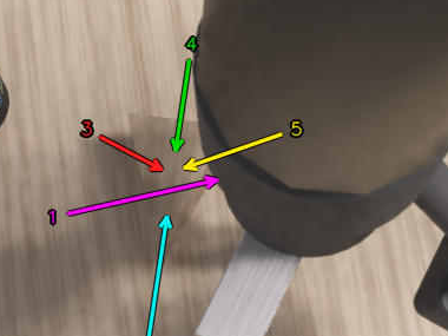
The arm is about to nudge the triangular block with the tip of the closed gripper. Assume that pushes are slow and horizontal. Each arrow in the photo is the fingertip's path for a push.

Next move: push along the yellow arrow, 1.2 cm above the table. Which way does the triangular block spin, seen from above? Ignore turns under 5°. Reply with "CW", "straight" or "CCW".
CCW
